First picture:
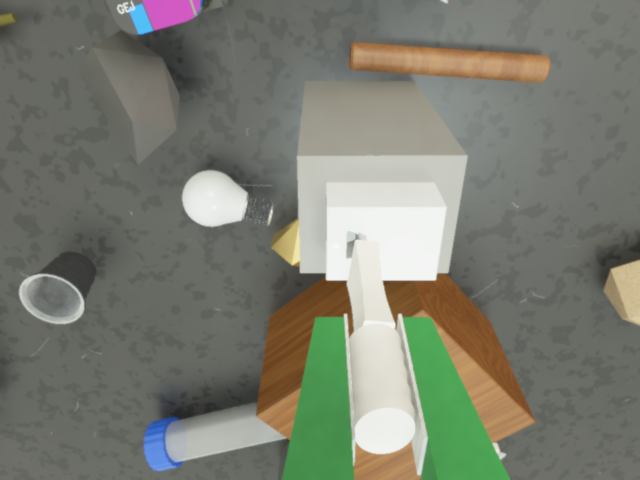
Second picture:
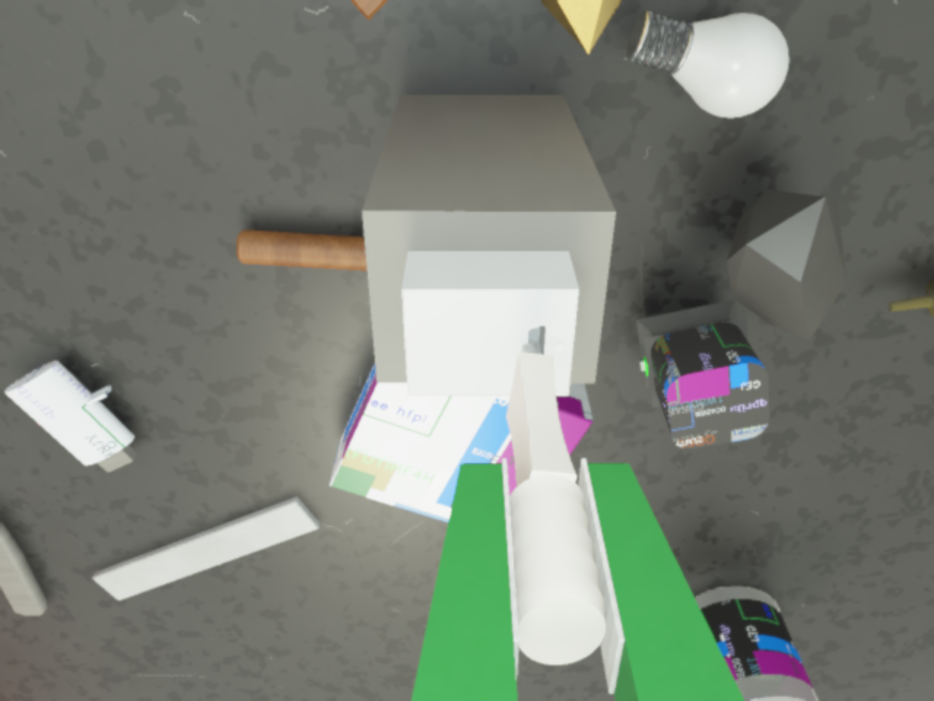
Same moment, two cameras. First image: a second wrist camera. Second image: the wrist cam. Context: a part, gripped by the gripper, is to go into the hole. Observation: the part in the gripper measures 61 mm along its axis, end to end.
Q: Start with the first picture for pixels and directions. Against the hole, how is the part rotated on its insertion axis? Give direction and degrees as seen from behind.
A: Clockwise 6.8°

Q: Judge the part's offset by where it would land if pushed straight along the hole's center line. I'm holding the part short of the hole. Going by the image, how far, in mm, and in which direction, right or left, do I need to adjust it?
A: 2 mm, left

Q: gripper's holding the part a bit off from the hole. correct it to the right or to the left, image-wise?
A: to the left

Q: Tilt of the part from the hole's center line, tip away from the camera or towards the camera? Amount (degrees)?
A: 1.1 degrees towards

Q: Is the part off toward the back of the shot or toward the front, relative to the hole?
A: Toward the front

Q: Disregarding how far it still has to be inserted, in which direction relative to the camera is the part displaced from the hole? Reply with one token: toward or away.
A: toward
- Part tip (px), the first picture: (360, 244)
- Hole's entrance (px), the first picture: (352, 245)
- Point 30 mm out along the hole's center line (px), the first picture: (359, 311)
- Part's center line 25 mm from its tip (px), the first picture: (367, 301)
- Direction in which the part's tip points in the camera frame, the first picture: [0.00, -0.53, 0.85]
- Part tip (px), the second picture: (525, 359)
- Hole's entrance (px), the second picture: (536, 346)
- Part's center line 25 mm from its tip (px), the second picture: (536, 441)
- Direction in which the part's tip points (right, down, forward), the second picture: [0.00, -0.53, 0.85]
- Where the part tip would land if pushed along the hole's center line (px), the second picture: (524, 353)
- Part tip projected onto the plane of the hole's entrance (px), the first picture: (359, 240)

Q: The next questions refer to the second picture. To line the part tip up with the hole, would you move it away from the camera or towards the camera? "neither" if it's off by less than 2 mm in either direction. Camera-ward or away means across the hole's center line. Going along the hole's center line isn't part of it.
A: neither

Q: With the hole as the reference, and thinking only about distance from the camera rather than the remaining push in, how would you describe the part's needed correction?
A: Closer to the camera

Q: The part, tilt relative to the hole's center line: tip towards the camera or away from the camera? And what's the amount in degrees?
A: 1.1 degrees away
